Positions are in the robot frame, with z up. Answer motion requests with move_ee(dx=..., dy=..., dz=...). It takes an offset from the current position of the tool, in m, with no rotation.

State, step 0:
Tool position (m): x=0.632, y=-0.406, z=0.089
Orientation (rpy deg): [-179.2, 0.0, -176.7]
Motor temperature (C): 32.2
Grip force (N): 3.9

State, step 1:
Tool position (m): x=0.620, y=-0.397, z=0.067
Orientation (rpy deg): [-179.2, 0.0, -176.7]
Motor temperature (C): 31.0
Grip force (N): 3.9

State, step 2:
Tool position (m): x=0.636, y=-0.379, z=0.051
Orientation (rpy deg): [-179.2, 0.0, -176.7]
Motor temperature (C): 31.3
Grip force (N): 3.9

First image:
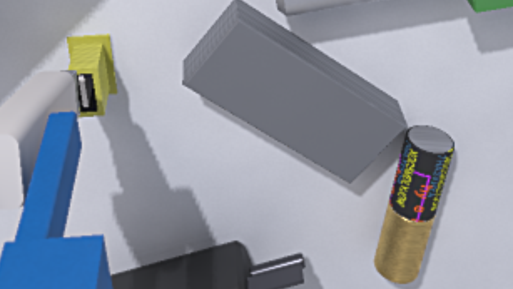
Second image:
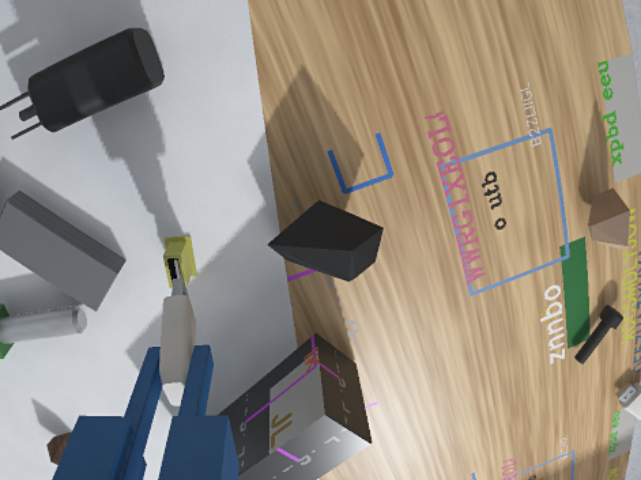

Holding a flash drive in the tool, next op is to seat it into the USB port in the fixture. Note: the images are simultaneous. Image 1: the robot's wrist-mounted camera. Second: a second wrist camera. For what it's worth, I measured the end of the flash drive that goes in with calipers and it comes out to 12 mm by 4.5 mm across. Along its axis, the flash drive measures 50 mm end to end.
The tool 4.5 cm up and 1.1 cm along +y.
move_ee(dx=0.000, dy=0.011, dz=0.045)
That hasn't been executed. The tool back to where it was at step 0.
move_ee(dx=-0.004, dy=-0.027, dz=0.038)
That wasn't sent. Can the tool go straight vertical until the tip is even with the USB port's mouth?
move_ee(dx=0.000, dy=0.000, dz=-0.006)
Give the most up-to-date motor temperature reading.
31.3 C
